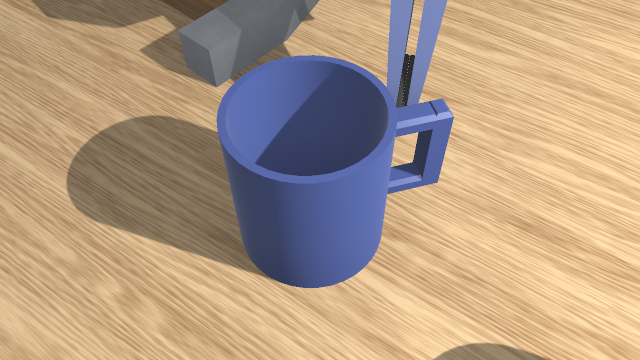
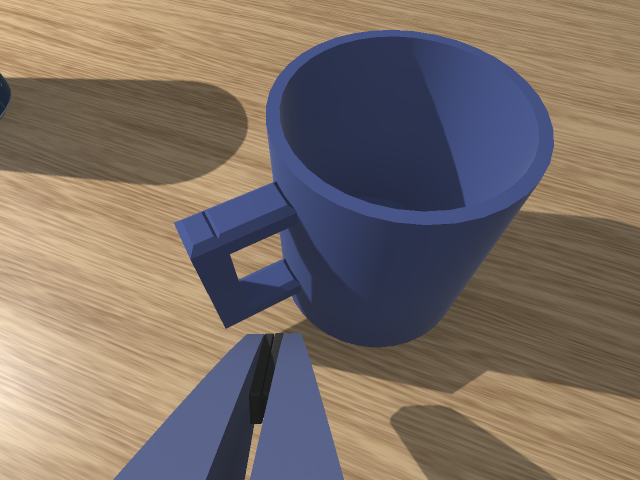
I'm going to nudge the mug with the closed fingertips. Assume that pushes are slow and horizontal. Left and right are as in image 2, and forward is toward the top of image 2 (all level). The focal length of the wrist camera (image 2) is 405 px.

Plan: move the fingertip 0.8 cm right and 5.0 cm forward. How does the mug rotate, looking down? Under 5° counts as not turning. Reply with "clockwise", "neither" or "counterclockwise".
clockwise

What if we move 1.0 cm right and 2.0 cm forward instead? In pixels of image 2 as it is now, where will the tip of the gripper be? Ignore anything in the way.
(310, 280)

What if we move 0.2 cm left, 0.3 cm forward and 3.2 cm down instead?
(275, 367)

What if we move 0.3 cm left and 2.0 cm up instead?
(256, 316)

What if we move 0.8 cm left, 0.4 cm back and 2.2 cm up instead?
(228, 328)
